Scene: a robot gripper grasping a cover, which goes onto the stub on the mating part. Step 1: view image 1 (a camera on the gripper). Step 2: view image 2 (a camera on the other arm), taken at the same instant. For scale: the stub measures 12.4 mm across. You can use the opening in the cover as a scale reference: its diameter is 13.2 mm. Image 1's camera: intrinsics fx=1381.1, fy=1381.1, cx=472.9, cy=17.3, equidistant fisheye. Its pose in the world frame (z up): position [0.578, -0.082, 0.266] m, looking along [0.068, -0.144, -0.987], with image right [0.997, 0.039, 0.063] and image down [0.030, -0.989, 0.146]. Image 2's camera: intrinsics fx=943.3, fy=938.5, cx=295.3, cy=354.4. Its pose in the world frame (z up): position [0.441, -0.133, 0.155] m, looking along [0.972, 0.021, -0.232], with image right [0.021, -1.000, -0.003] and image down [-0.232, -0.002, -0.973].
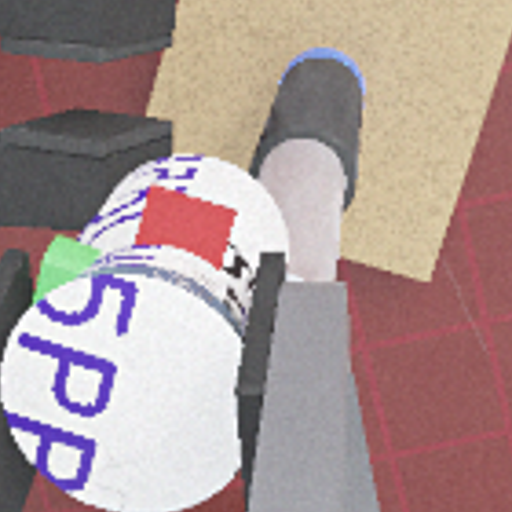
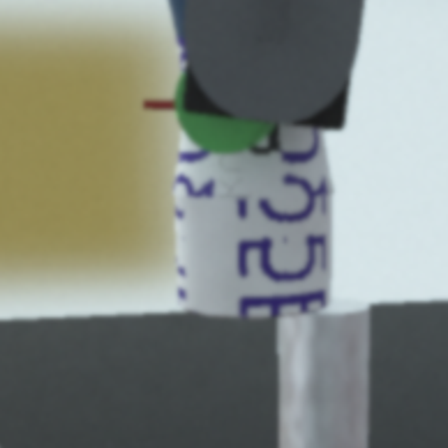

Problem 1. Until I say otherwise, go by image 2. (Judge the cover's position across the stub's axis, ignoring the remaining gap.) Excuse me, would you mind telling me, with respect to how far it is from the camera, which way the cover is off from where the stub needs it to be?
Too near the camera
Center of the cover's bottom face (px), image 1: (193, 247)
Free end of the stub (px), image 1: (270, 326)
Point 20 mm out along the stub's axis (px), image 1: (253, 405)
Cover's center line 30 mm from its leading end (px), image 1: (144, 361)
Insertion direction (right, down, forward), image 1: [-0.06, -0.15, 0.99]
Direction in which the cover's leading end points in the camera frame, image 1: [-0.06, -0.15, 0.99]
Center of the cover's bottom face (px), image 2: (255, 303)
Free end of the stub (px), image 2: (324, 305)
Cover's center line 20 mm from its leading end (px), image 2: (253, 143)
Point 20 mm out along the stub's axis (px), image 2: (324, 155)
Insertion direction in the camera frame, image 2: [0.00, 0.97, 0.23]
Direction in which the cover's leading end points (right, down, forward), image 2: [0.00, 0.97, 0.23]
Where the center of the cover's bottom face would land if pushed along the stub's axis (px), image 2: (255, 316)
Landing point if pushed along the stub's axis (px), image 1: (195, 242)
